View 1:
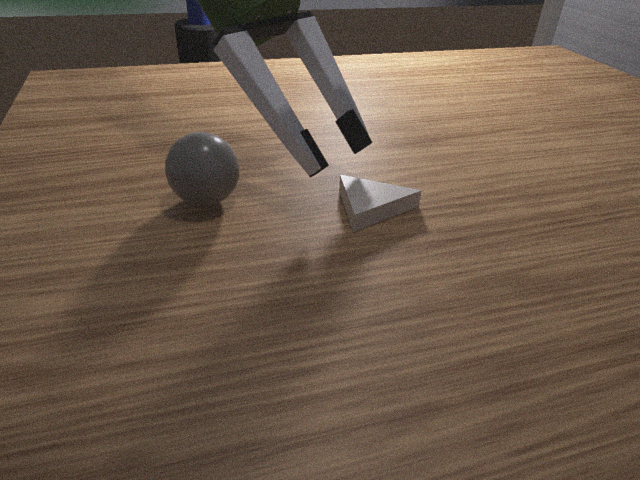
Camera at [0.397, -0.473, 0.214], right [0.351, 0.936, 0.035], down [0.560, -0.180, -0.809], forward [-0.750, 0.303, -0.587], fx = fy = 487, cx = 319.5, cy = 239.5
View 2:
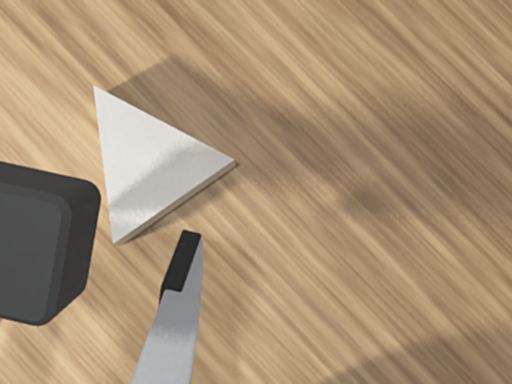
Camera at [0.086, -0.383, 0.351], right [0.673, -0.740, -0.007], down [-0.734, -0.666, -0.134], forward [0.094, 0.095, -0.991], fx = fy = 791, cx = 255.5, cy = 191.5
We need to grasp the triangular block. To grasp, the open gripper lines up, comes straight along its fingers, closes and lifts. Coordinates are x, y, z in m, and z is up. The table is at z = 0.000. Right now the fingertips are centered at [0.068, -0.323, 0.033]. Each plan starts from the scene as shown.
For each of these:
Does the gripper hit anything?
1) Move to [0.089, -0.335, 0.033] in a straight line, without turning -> No.
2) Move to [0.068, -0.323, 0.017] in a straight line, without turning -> No.
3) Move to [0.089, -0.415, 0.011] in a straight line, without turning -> Yes.
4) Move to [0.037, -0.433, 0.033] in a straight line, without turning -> Yes.
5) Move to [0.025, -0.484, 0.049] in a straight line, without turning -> Yes.
